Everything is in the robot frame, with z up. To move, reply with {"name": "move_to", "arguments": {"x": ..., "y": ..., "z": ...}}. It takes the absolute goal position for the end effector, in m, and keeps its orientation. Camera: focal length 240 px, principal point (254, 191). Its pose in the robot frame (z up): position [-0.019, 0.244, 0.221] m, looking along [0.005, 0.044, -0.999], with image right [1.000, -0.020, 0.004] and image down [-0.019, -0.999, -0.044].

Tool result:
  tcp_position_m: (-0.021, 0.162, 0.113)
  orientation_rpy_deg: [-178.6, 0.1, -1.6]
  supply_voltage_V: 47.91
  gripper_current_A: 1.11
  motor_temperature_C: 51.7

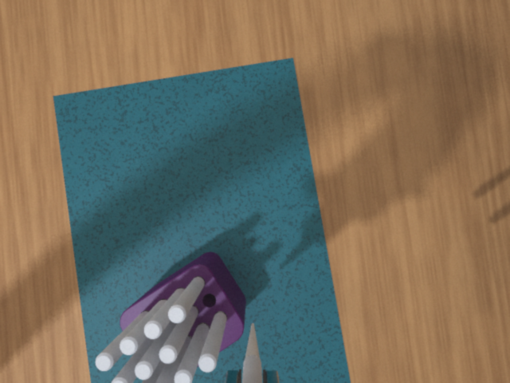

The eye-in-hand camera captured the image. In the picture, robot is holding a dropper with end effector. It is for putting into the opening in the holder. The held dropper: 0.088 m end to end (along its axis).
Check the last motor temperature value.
51.7 C

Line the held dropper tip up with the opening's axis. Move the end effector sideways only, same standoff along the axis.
{"name": "move_to", "arguments": {"x": -0.052, "y": 0.176, "z": 0.113}}
